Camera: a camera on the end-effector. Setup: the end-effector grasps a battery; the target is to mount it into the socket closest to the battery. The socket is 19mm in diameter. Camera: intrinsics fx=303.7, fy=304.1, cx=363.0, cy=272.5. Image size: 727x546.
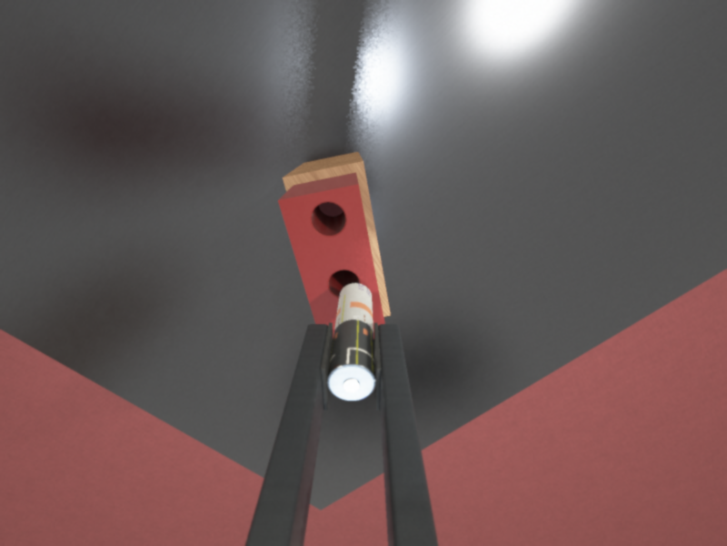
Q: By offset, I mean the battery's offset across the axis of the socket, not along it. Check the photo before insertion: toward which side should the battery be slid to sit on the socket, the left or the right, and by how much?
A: The left, 6.6 mm

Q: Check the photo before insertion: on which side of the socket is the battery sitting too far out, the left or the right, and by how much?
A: The right, 6.6 mm

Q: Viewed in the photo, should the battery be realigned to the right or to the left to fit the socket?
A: Left

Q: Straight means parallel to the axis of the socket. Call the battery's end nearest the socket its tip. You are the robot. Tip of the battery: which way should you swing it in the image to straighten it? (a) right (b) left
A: b
